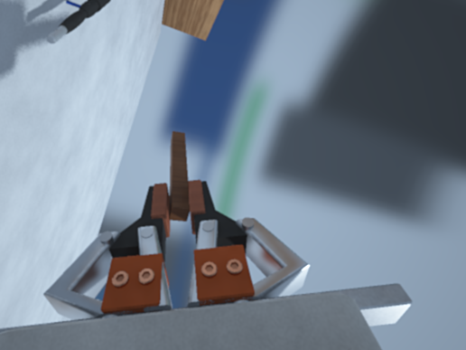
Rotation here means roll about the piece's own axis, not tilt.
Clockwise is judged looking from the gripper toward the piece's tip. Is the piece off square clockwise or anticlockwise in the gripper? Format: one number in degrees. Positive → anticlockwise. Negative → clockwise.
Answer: -16
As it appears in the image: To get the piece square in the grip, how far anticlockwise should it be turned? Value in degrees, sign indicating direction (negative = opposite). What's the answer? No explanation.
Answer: +16
